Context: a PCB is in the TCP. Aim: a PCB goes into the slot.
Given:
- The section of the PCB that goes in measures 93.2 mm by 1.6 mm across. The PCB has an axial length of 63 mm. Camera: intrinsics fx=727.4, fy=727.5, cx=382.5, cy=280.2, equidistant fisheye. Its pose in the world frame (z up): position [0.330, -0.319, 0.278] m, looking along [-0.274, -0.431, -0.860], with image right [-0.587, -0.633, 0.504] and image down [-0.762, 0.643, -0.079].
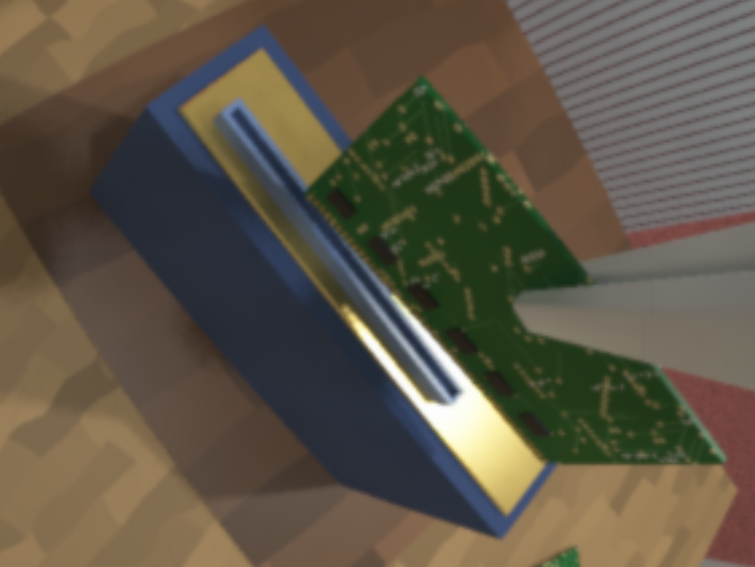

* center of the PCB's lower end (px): (430, 334)
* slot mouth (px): (351, 261)
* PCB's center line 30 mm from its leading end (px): (495, 315)
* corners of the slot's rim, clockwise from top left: (232, 117), (241, 110), (457, 388), (450, 396)
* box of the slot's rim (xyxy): [232, 110, 457, 396]
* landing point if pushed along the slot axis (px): (407, 334)

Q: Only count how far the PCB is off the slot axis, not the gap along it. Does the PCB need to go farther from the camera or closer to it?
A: Closer to the camera, by 14.0 mm.

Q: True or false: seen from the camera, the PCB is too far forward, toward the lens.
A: False

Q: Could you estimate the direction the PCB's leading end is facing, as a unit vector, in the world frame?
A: [-0.16, -0.01, -0.99]

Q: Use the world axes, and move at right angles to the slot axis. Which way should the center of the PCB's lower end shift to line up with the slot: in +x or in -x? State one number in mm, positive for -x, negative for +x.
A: -24.6

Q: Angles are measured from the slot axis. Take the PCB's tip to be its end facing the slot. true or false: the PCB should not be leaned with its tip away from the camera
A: true

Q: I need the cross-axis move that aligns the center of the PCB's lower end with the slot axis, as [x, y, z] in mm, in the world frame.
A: [24.6, -0.2, 0.0]

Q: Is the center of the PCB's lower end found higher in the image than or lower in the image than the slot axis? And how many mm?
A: lower, 20.3 mm
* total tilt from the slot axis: 9 deg
